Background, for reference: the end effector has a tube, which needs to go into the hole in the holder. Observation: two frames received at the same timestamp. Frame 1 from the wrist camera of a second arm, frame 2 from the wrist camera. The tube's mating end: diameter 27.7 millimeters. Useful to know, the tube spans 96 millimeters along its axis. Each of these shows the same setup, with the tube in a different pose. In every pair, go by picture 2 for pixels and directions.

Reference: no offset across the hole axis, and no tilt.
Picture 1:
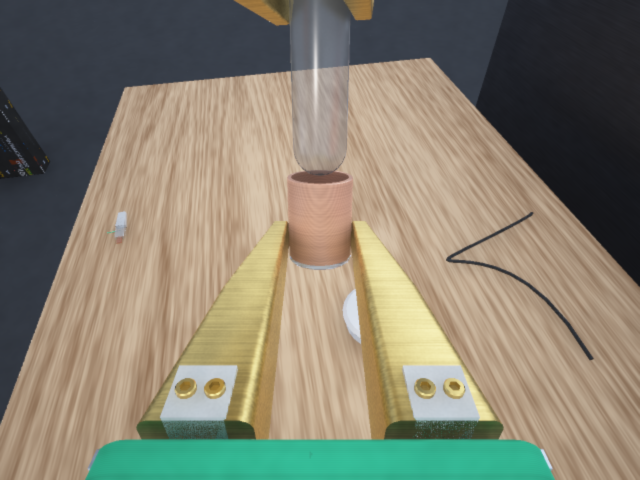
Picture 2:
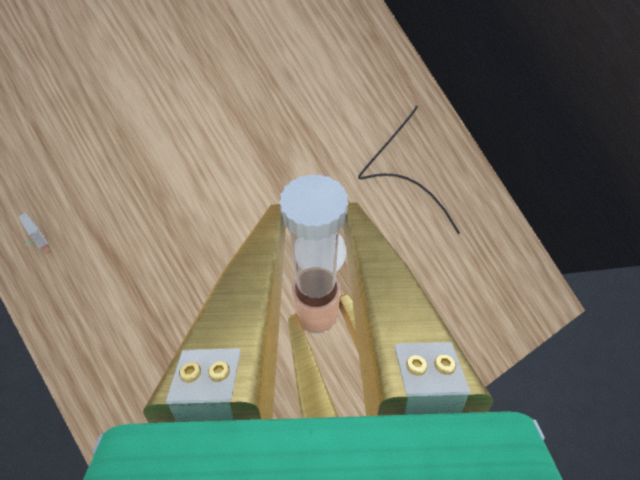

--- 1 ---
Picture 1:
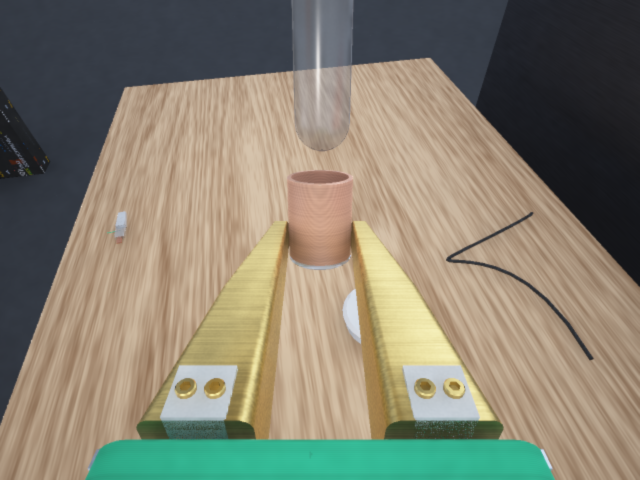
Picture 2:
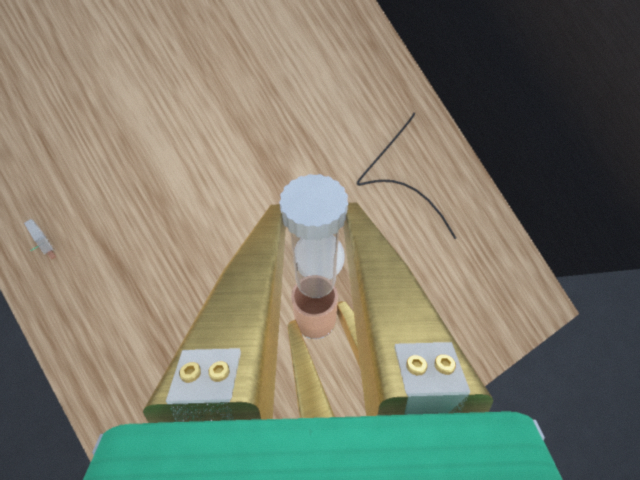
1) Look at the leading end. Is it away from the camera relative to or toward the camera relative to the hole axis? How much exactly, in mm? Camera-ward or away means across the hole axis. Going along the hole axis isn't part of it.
toward, 0.2 mm
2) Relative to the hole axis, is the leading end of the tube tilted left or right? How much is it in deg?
0°
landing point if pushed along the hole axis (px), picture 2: [316, 295]

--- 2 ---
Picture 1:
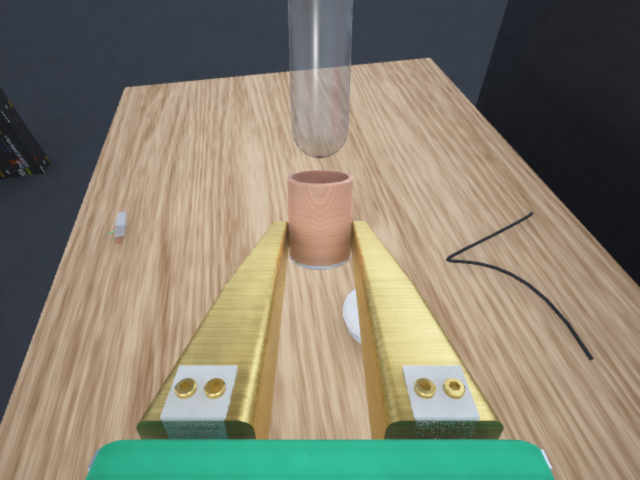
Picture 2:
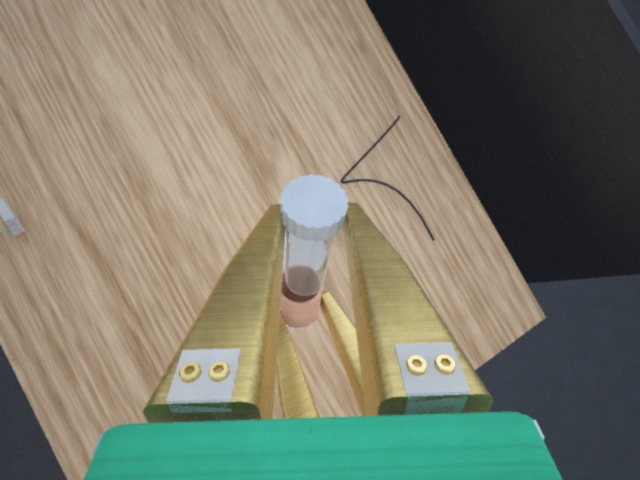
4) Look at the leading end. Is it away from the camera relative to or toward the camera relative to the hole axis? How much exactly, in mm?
toward, 6.4 mm
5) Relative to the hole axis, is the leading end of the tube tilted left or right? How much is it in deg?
left, 1°
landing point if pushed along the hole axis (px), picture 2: [303, 291]

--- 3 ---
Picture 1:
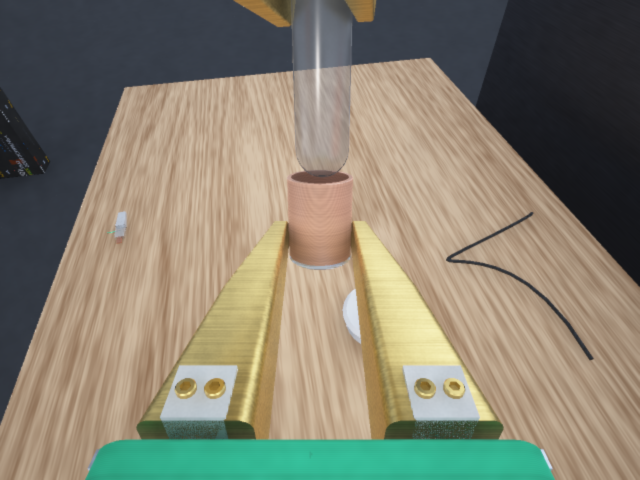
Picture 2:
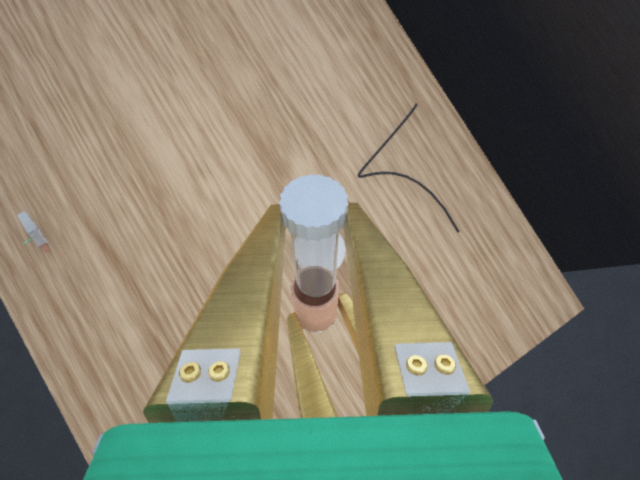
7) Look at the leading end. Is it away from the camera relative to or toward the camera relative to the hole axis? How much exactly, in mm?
away, 0.5 mm
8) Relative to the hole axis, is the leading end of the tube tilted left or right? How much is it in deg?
0°
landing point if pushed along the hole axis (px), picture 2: [316, 285]

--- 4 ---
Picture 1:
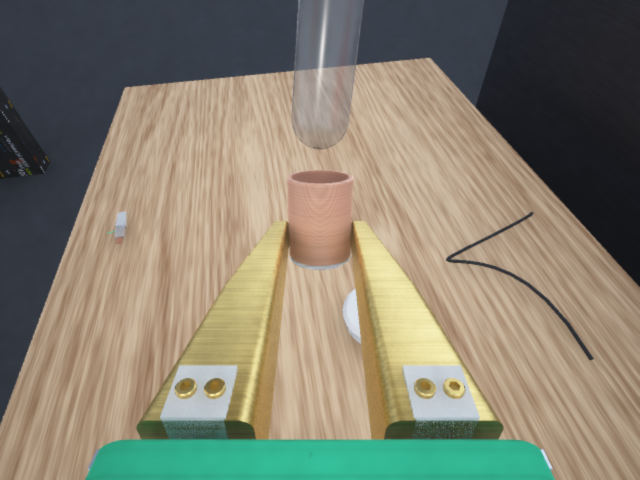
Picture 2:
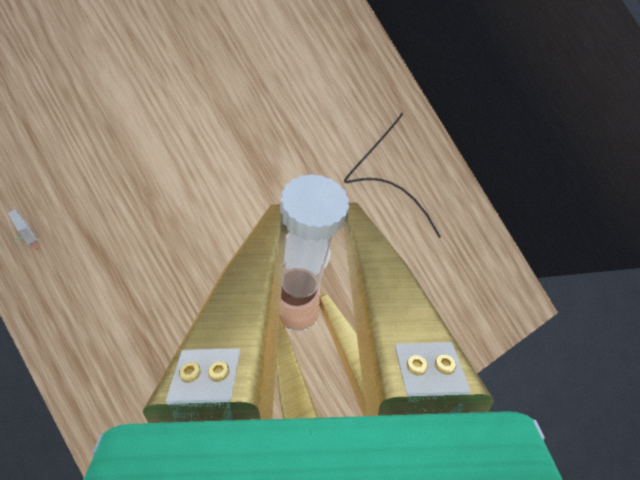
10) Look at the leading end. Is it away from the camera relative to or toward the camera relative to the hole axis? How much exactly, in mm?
toward, 7.3 mm
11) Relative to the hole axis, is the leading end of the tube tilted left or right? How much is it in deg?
left, 6°
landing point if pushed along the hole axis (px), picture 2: [299, 296]
